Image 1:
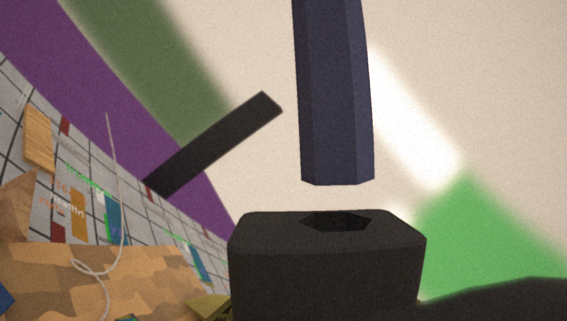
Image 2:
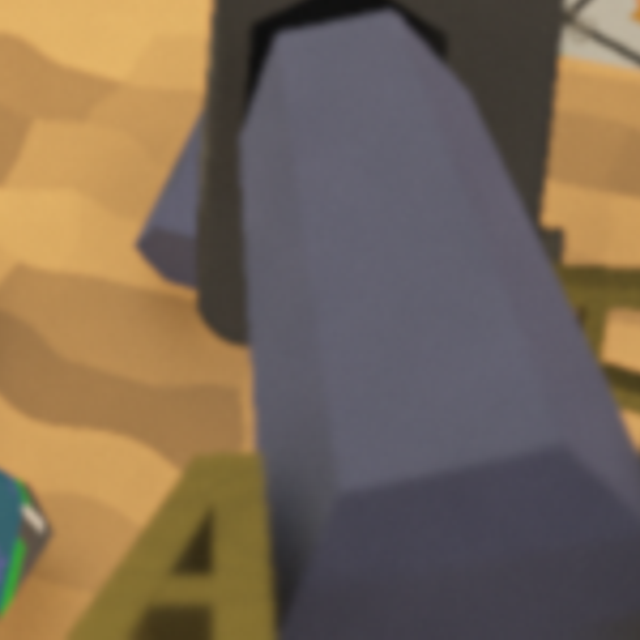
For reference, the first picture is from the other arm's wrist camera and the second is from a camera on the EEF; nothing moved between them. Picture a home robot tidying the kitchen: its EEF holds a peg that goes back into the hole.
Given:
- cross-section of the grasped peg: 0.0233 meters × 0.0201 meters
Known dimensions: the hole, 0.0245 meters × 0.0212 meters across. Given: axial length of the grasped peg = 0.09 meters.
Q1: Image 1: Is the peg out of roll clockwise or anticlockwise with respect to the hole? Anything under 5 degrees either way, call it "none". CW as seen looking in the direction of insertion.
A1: clockwise
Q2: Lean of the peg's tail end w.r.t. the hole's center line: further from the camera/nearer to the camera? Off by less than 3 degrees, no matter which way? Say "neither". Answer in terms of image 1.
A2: neither
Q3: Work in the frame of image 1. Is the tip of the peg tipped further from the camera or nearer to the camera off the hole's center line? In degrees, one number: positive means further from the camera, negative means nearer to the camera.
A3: 1
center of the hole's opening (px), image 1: [336, 220]
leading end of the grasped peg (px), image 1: [337, 179]
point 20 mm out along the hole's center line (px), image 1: [337, 158]
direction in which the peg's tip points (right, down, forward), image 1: [0.05, 1.00, 0.08]
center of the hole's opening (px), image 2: [345, 85]
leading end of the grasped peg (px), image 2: [354, 116]
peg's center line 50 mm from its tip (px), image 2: [406, 323]
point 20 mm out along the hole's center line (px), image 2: [360, 136]
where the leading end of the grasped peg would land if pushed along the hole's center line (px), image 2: [344, 83]
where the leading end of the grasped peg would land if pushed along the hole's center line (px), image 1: [336, 220]
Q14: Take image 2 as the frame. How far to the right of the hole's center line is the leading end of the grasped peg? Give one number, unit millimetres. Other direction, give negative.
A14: -0.1
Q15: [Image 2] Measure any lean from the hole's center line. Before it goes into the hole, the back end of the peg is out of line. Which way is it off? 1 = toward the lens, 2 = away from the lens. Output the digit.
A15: 2
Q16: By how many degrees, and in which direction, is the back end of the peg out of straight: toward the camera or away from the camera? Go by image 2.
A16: 2°, away from the camera
